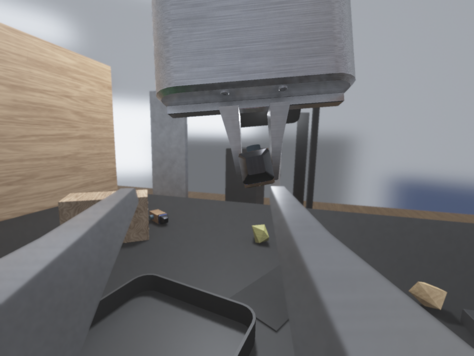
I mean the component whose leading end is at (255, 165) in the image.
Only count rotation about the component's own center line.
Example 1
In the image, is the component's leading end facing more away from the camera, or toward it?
toward

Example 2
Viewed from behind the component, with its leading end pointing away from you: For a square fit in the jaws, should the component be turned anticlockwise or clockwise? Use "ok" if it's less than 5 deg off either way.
anticlockwise

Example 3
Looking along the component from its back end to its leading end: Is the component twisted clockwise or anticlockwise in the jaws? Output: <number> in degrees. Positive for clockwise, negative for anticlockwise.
7

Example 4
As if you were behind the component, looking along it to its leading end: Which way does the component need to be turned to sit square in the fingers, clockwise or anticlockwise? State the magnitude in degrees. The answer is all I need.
anticlockwise, 7 deg
